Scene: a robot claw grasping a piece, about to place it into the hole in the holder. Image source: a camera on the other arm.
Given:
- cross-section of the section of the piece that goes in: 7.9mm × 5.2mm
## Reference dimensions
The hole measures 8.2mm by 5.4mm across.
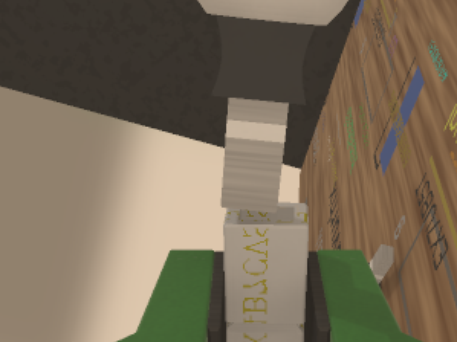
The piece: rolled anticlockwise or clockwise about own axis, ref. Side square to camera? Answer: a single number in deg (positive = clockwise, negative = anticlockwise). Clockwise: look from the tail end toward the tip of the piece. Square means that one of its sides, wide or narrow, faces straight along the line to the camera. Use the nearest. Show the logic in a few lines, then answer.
Across its tip, its midline runs from (222, 202) to (276, 208)
Square to the camera, that would run from (221, 202) to (276, 207)
So it's rolled about 1° clockwise
Answer: 1
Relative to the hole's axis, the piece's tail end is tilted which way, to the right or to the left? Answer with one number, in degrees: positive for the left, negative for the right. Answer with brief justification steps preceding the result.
Tip at (249, 205)
20 mm back along its center line: (262, 58)
If it were straight, that would be at (249, 59)
The difference has a component of 13.7 px to the right
At about 7.67 px/mm, that's 13.7 / 7.67 = 1.8 mm
Its tail end leans asin(1.8 / 20) = 5° that way, so its tip points to the left
Answer: -5
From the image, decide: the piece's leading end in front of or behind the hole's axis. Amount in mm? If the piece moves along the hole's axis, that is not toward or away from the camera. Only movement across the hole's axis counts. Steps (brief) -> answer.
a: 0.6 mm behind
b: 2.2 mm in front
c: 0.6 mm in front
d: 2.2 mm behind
Tip at (249, 205), hole at (266, 213)
Gap along the axis ≈ 2.1 mm
Pushed straight in, it lands at (249, 218)
Its miss has a component of 5.8 px toward the viewer
Scale that way ≈ 2.6 px/mm
Offset = 5.8 / 2.6 = 2.2 mm
Answer: b
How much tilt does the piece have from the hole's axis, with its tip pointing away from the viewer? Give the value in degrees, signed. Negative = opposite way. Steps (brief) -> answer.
Tip at (249, 205)
20 mm back along its center line: (262, 58)
If it were straight, that would be at (249, 59)
The difference has a component of 2.4 px away from the viewer
At about 1.44 px/mm, that's 2.4 / 1.44 = 1.7 mm
Its tail end leans asin(1.7 / 20) = 5° that way, so its tip points toward the viewer
Answer: -5
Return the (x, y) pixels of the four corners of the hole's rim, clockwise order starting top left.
(240, 205), (294, 206), (294, 220), (238, 219)
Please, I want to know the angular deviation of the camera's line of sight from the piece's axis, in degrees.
73 deg
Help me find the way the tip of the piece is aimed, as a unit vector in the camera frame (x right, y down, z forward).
[-0.09, 0.90, 0.43]
